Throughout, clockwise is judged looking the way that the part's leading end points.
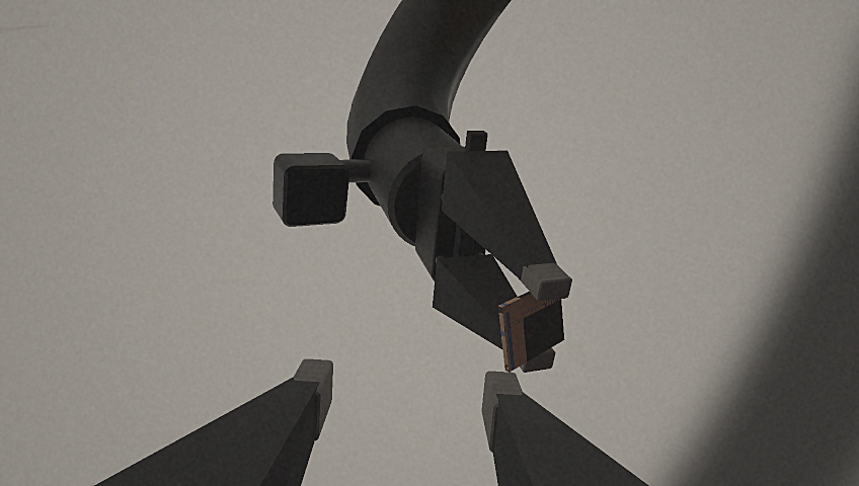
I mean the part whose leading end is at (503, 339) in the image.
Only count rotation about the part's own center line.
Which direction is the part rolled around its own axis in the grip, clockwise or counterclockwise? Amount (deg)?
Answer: 18 degrees clockwise
